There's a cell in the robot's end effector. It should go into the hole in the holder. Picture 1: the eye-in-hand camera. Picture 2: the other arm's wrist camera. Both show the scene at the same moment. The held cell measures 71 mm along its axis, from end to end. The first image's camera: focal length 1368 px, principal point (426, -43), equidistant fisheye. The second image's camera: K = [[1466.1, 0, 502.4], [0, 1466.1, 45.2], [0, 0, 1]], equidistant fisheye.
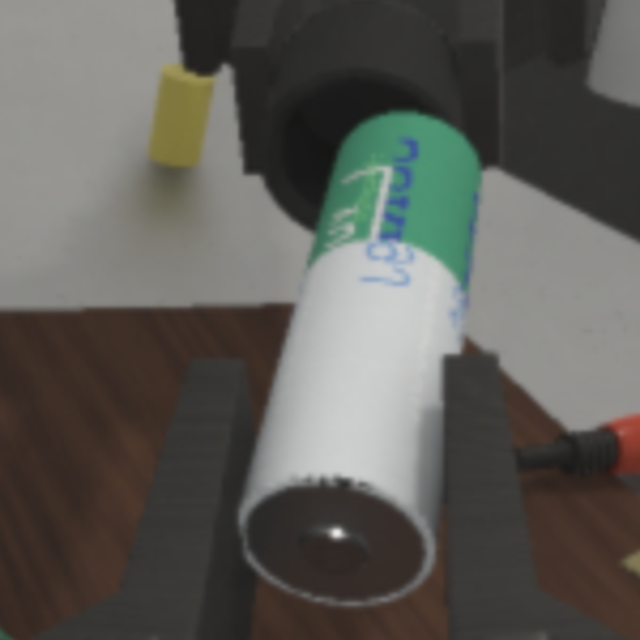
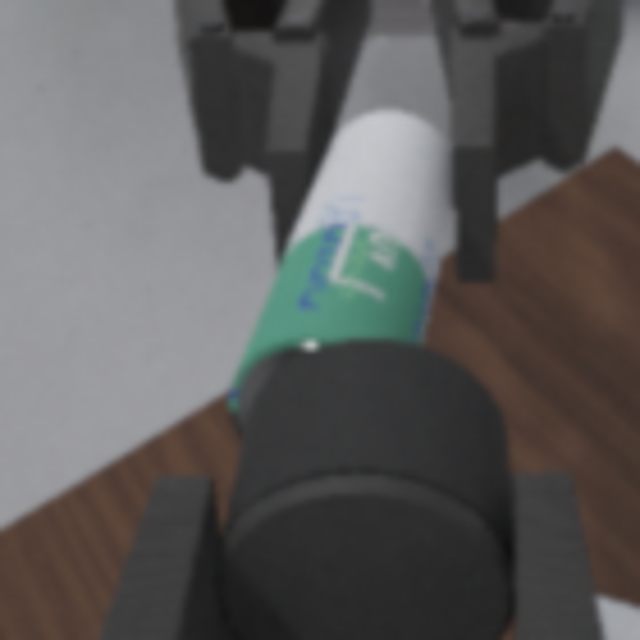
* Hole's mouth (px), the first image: (359, 159)
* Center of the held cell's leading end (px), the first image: (408, 173)
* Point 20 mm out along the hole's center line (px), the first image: (351, 235)
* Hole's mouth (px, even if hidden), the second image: (376, 447)
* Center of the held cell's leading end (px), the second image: (314, 414)
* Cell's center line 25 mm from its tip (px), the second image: (347, 310)
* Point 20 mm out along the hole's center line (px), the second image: (383, 351)
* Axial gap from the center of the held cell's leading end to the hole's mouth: 5.5 mm
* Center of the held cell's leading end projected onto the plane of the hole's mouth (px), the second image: (311, 443)
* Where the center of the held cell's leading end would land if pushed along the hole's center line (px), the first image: (409, 154)
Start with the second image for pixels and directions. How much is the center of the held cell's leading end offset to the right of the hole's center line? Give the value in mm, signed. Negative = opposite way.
-7.4
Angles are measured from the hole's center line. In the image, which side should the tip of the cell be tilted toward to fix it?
Right
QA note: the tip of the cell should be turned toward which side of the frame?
Right
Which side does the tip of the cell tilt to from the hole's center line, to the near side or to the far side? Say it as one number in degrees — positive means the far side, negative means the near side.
-2
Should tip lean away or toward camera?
away
